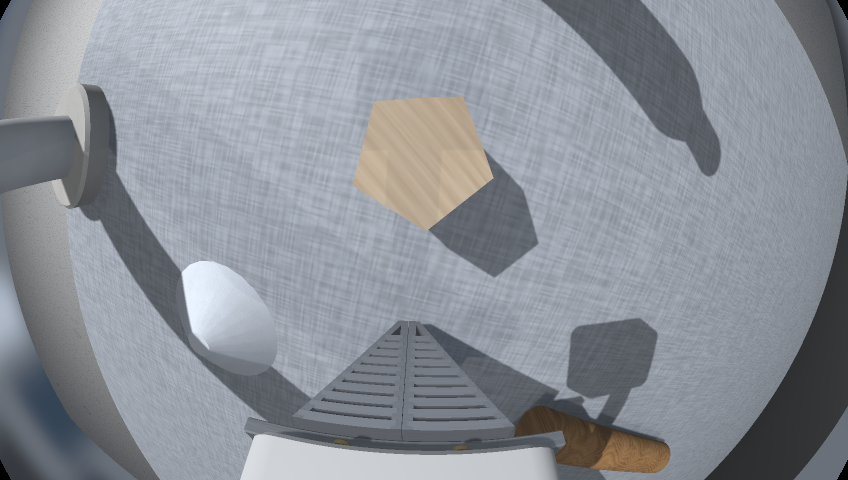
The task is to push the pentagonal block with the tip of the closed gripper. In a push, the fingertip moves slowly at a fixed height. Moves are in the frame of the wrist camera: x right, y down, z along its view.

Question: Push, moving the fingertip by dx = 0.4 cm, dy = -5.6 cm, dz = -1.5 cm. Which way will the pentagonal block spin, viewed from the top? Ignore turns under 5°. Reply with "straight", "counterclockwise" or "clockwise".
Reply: straight

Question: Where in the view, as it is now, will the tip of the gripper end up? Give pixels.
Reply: [417, 192]

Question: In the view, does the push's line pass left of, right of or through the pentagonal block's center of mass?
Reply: Through it

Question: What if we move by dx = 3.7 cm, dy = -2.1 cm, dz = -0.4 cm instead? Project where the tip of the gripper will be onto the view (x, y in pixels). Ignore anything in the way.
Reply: [494, 279]

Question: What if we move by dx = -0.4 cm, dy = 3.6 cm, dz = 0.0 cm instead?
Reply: [400, 393]

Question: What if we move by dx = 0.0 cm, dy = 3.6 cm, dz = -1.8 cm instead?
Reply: [408, 413]
